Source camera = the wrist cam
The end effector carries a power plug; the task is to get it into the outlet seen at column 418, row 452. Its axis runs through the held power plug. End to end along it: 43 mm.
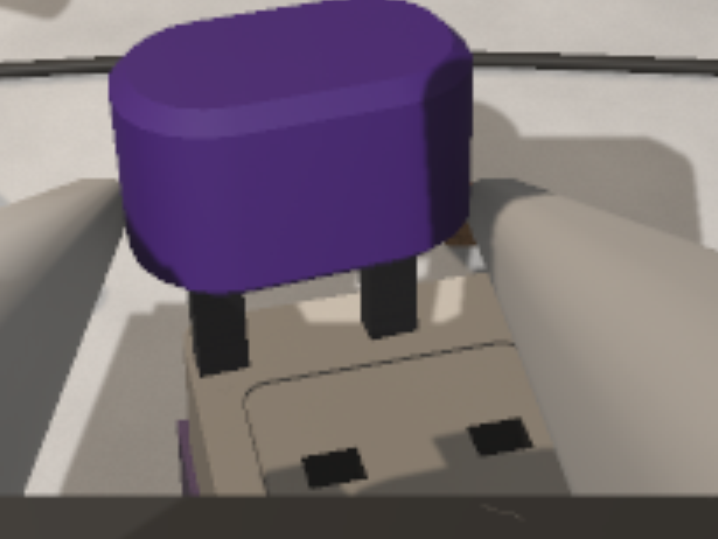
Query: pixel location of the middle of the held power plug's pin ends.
(306, 346)
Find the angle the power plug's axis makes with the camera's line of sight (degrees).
50°
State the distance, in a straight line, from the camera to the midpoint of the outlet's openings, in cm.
17.2 cm
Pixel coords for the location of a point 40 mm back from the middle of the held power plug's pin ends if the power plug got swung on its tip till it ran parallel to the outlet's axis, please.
(308, 83)
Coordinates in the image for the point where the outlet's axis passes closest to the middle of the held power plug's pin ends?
(422, 389)
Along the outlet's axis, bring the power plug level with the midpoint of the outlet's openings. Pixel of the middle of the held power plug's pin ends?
(306, 409)
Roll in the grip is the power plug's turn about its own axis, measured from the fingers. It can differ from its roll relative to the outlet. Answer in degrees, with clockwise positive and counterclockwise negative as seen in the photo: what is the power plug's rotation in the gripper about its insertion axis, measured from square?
-15°
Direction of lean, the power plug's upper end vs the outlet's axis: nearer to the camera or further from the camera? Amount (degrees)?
further, 5°
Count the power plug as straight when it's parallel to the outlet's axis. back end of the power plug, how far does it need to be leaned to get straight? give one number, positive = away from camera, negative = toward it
-5°
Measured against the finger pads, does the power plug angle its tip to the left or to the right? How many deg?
right, 3°
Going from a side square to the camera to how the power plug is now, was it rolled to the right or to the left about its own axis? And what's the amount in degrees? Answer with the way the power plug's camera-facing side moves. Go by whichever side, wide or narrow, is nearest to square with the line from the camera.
right, 13°
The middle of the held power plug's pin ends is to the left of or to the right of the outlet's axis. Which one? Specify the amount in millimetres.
left, 14.6 mm
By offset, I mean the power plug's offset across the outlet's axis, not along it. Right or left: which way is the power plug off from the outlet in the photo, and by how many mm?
Left, 14.6 mm
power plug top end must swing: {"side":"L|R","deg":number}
{"side":"R","deg":3}
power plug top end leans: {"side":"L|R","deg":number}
{"side":"L","deg":3}
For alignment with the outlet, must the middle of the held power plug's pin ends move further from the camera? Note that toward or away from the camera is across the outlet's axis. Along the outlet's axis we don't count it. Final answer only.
no
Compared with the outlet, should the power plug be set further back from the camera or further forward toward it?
Further forward
